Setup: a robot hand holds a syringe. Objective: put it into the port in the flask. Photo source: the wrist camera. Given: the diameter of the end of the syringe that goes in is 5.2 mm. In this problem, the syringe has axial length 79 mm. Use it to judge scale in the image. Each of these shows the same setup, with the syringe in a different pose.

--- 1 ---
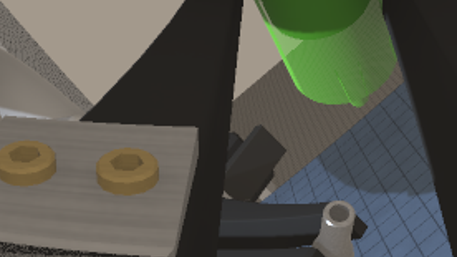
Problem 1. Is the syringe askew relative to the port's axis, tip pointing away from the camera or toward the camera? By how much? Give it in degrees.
away, 5 deg
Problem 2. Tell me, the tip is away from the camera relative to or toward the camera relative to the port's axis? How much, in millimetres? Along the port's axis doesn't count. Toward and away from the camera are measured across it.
toward, 2 mm
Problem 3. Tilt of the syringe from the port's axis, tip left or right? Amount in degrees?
right, 17 deg

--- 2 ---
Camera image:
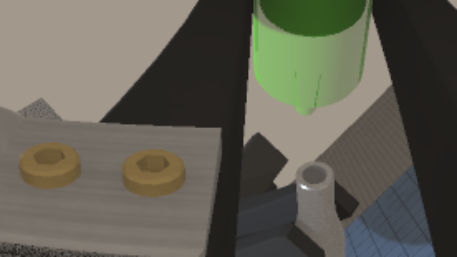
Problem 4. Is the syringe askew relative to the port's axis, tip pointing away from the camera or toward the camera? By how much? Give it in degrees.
away, 7 deg
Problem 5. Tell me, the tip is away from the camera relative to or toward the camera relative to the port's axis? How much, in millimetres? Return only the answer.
away, 4 mm
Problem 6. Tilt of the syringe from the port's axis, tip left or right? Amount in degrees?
left, 5 deg

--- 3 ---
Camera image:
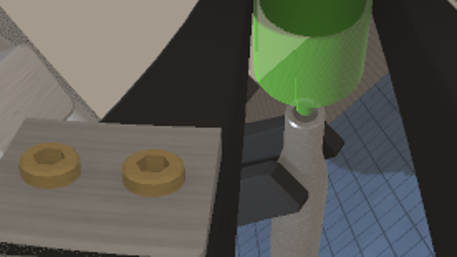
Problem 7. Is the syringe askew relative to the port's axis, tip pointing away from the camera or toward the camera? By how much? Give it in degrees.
0 deg
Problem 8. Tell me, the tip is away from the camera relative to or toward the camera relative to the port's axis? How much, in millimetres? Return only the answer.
0 mm
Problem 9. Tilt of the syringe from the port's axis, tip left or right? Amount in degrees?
0 deg

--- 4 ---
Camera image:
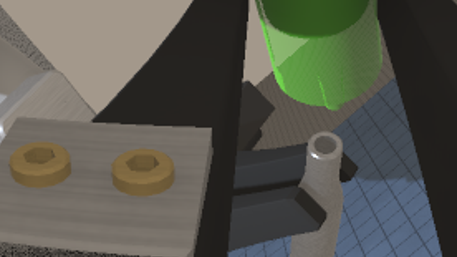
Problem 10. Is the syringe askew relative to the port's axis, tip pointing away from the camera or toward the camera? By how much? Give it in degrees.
away, 3 deg
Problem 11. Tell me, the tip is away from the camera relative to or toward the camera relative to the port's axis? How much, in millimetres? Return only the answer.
toward, 7 mm
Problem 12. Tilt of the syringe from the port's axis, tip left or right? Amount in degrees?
right, 9 deg

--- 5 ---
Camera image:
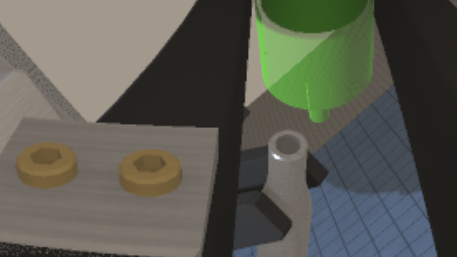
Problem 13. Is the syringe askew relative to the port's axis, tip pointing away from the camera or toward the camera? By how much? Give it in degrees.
toward, 2 deg
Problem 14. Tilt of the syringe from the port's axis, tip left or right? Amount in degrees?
right, 5 deg

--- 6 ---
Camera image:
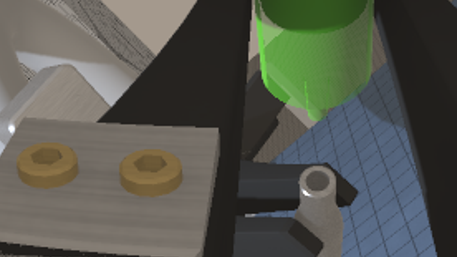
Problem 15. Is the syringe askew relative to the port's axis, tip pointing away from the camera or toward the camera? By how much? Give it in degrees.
toward, 9 deg
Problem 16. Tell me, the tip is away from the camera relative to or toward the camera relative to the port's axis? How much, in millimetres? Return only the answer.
away, 4 mm
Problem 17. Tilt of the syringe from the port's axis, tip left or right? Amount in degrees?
0 deg

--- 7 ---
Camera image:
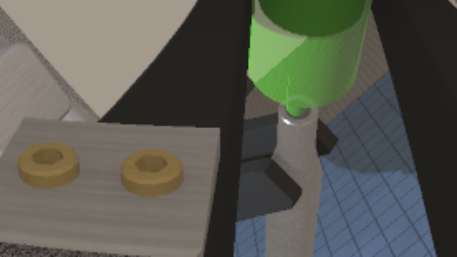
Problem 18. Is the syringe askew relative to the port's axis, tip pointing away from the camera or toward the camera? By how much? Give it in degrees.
0 deg
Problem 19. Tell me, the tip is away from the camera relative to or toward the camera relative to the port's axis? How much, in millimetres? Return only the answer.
toward, 1 mm
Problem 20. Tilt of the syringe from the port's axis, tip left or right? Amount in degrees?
left, 3 deg

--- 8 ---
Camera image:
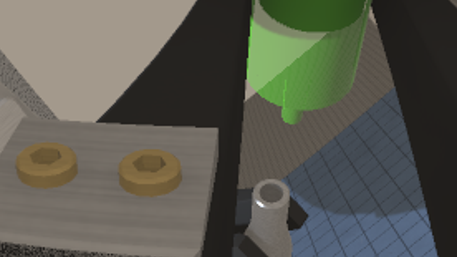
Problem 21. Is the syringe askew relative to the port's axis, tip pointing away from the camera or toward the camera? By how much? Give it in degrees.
toward, 3 deg
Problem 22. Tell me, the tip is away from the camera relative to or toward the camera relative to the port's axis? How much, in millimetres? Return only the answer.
away, 2 mm
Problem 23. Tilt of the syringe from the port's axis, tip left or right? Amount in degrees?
left, 3 deg
